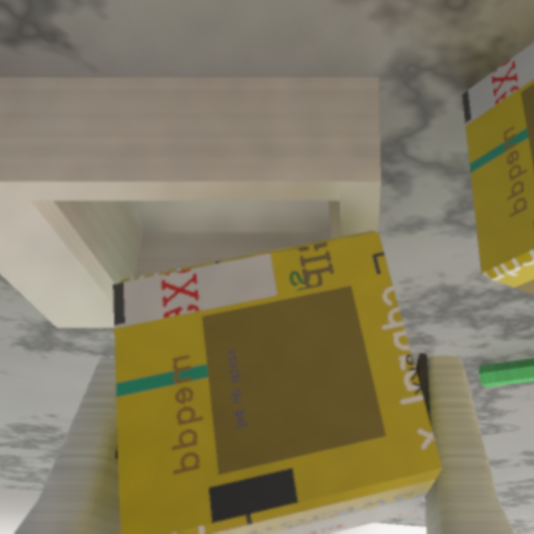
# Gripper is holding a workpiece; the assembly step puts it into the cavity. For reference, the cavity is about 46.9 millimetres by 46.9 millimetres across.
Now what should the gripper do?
Tilt the workpiece's back end 12° to the left, pivoting on its leading end. Shift the workpiece 10 mm to the left and 11 mm away from the viewer. Then slide it straight in.
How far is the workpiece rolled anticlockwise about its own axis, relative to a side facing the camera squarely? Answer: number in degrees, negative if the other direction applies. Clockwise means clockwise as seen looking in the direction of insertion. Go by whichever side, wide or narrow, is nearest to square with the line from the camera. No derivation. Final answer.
+3
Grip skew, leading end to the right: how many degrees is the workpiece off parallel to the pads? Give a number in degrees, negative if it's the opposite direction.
-12
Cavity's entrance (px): [213, 267]
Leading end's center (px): [263, 302]
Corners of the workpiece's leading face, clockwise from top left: [121, 279], [371, 230], [367, 318], [178, 358]
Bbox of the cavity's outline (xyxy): [47, 206, 335, 311]
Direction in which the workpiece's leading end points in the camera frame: [-0.22, -0.83, 0.51]
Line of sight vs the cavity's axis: 65°
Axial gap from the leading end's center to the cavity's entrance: 11 mm
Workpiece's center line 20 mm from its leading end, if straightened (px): [254, 418]
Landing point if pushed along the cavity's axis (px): [267, 247]
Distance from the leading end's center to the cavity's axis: 15 mm
